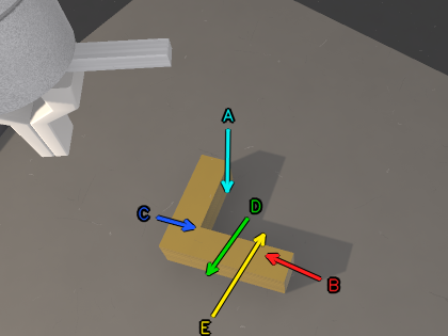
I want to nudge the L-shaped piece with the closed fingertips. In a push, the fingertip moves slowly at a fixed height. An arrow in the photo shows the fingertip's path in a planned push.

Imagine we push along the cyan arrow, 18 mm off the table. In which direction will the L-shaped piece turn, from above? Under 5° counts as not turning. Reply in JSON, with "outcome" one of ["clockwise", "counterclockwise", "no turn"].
{"outcome": "no turn"}
